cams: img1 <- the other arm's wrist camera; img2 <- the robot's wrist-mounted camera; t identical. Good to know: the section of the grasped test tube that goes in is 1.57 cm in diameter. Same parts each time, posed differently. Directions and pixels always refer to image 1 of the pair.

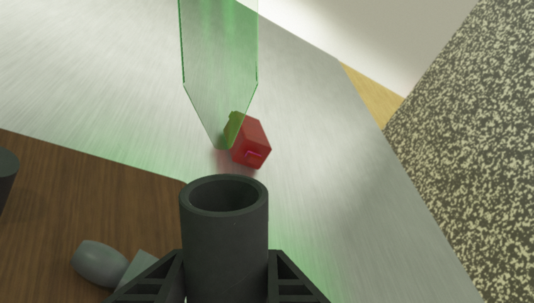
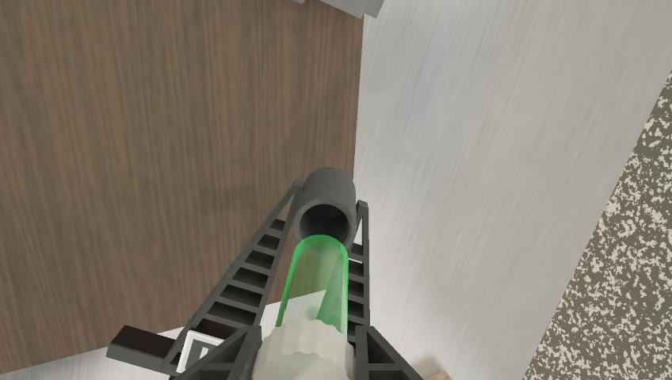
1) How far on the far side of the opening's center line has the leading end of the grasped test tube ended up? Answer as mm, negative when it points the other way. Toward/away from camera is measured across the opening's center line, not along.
-0.1
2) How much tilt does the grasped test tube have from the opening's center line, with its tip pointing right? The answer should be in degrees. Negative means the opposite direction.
0
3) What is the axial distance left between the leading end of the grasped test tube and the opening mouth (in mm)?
11.4 mm

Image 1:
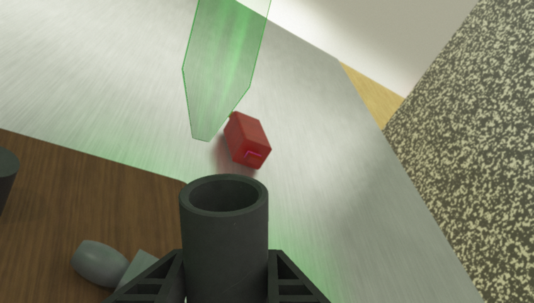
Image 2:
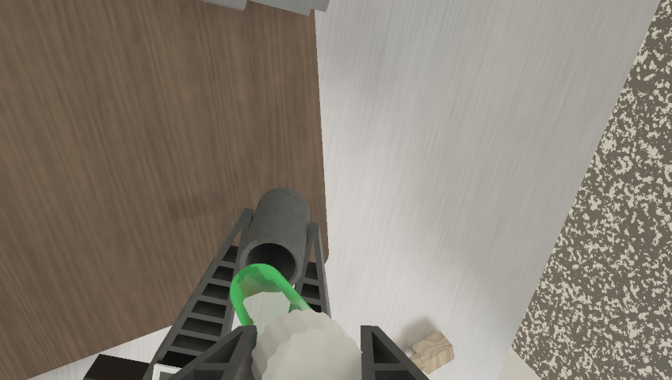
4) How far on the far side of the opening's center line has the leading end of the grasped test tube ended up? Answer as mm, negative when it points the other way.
2.3
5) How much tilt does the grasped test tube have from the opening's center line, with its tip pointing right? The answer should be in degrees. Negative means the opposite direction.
-16
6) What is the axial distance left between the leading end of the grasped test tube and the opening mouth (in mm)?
12.2 mm

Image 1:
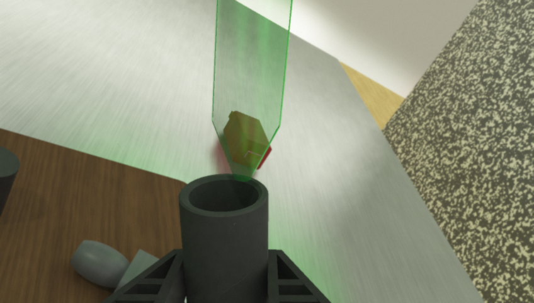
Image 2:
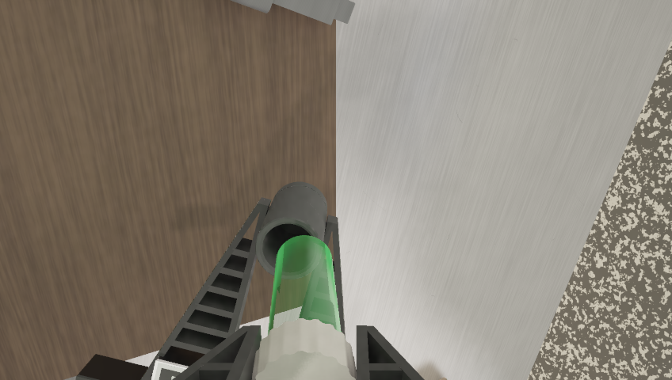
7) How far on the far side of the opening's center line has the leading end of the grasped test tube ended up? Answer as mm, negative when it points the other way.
3.7
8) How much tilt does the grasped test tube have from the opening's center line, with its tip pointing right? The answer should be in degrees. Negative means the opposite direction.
-5
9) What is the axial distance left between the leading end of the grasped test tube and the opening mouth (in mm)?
1.7 mm

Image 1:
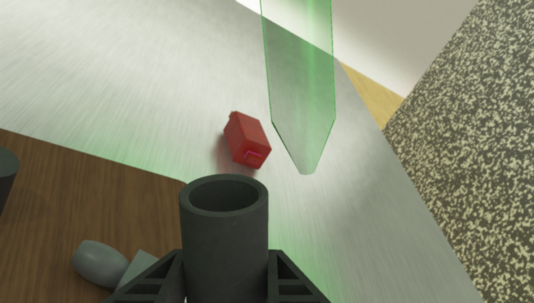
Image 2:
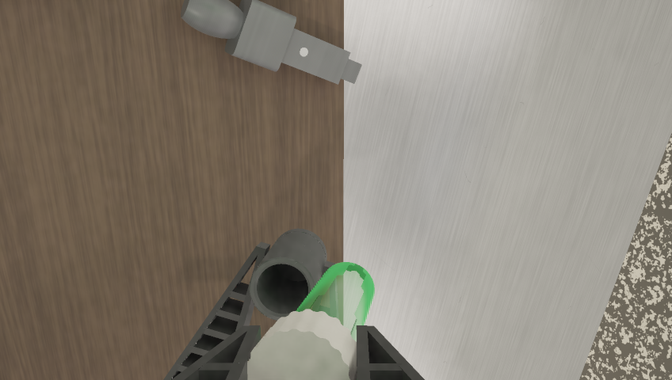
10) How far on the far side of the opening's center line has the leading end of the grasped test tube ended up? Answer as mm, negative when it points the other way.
10.6
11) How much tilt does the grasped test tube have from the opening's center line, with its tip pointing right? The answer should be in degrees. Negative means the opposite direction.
6
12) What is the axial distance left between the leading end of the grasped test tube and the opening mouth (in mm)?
0.4 mm

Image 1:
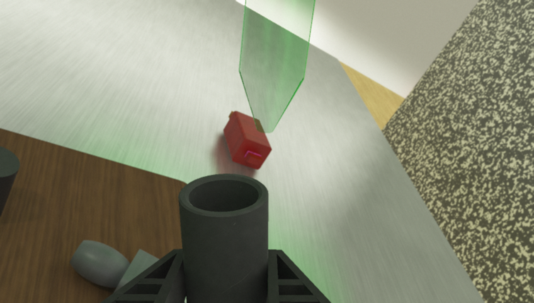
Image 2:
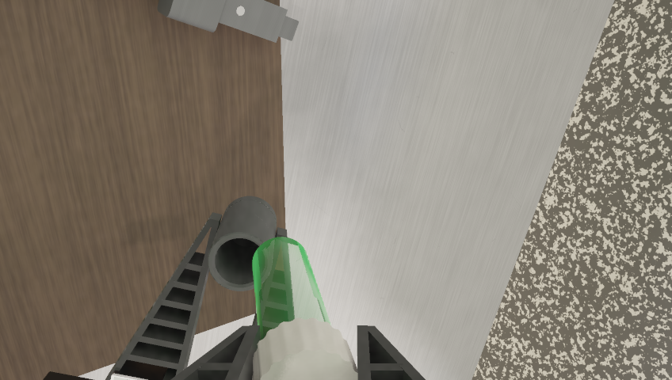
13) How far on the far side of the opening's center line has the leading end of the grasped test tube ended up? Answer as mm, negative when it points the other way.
12.3
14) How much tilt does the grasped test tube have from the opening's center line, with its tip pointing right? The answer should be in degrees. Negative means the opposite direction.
-6
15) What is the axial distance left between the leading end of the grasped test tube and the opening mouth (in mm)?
10.5 mm
